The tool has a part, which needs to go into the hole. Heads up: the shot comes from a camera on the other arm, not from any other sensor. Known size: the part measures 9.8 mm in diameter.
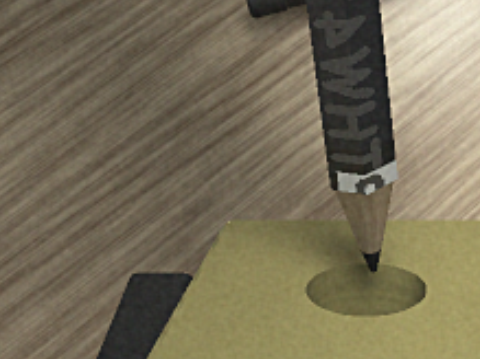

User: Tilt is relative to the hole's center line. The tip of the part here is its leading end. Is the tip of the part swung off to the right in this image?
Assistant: Yes.
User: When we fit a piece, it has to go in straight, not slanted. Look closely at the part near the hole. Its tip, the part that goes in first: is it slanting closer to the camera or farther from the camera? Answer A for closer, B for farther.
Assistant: B
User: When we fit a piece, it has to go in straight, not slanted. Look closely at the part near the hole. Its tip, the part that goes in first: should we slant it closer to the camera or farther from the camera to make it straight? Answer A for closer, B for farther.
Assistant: A
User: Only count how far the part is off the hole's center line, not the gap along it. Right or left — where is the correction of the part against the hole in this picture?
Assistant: Left
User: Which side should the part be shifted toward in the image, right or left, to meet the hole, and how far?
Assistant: Left, 0.9 mm
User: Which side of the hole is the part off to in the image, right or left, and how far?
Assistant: Right, 0.9 mm
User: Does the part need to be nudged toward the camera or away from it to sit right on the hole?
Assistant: Toward it
